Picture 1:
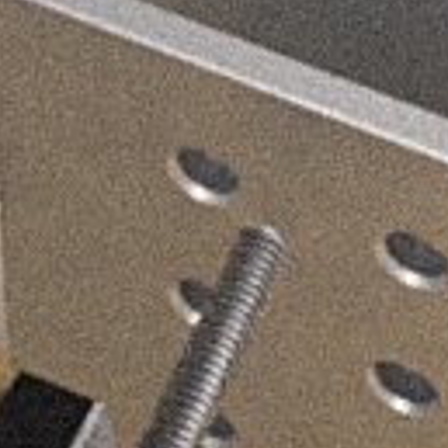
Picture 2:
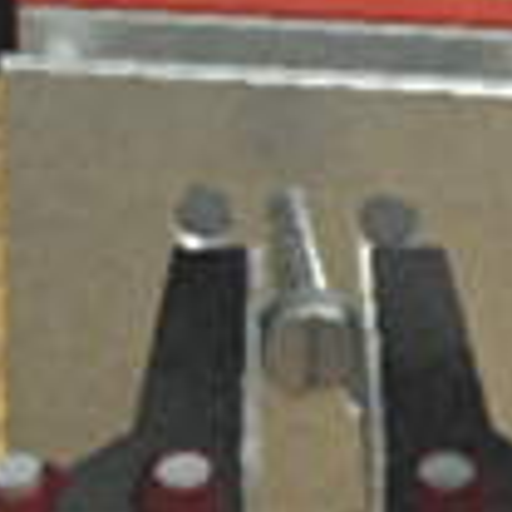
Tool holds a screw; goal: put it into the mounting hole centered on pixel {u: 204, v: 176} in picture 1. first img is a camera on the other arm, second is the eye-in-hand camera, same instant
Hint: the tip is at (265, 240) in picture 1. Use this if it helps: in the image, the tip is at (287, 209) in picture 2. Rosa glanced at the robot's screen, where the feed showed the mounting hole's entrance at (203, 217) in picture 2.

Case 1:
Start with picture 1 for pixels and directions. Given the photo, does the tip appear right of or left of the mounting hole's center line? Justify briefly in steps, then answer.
Tip at (265, 240), mounting hole at (204, 176)
Gap along the axis ≈ 7.5 mm
Pushed straight in, it lands at (295, 186)
Its miss has a component of 84.1 px right
Scale that way ≈ 9.36 px/mm
Offset = 84.1 / 9.36 = 9.0 mm
Final answer: right

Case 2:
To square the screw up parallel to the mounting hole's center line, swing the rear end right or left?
left

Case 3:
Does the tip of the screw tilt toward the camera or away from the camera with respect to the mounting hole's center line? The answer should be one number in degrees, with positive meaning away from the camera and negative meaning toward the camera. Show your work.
If it were straight, the screw would be seen about 59° from end-on
It's seen about 60° from end-on
Its rear end leans 60 - 59 = 1° away from the camera, so its tip points toward the camera
Final answer: -1

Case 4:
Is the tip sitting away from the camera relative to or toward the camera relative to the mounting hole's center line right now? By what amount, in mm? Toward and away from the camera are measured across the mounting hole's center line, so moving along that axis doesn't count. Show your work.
Picture 1: tip at (265, 240), mounting hole at (204, 176)
Picture 2: tip at (287, 209), mounting hole at (203, 217)
Let g be the gap along the axis, d the offset away from picture 1's camera, and s the offset to the right in picture 1
s ≈ 9.0 mm
In picture 1 it looks 2.3 mm out along the axis: 0.85 g + 0.53 d - 0.01 s = 2.3
In picture 2 it looks -1.6 mm out along the axis: 0.38 g + 0.89 d + 0.24 s = -1.6
Solving: g = 7.4 mm, d = -7.4 mm
Final answer: toward, 7.4 mm
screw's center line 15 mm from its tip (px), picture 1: (210, 359)
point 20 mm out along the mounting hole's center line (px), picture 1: (120, 321)
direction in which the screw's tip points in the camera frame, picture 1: [0.37, -0.63, 0.68]
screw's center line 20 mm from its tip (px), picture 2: (299, 281)
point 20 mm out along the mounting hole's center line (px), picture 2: (199, 280)
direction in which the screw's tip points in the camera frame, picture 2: [-0.07, -0.48, 0.88]
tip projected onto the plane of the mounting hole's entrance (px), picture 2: (285, 188)

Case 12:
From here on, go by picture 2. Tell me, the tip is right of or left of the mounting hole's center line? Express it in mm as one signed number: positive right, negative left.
+10.9
